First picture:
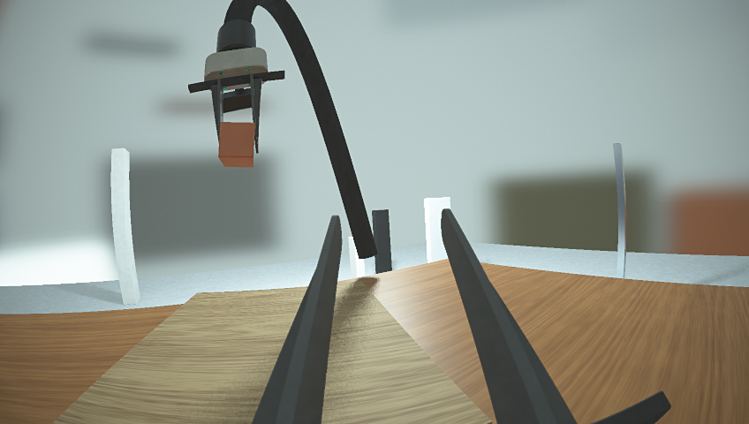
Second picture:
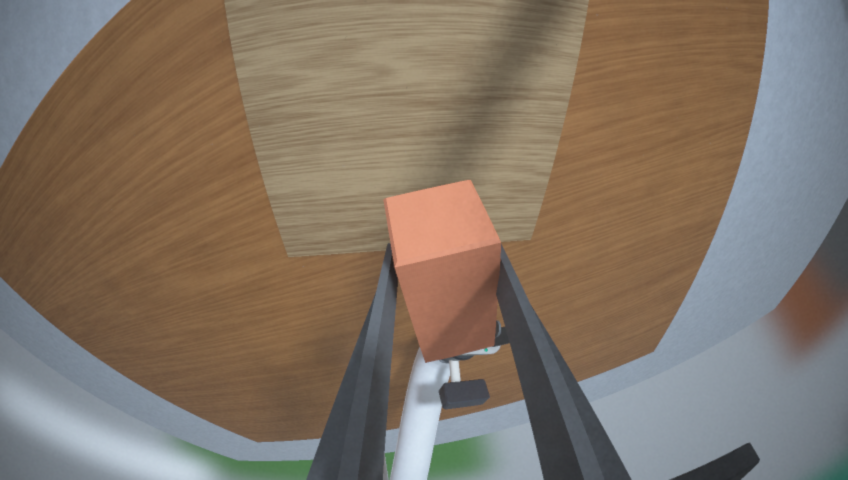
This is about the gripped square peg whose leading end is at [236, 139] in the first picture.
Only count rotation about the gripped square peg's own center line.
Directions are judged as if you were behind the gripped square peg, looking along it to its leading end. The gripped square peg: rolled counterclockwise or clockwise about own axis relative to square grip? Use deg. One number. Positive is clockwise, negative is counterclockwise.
-9
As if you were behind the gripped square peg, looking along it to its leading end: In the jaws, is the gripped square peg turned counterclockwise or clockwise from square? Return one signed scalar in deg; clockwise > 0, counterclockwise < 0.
-9
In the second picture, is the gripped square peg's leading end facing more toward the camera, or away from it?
Away
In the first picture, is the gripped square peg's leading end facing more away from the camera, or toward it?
Toward
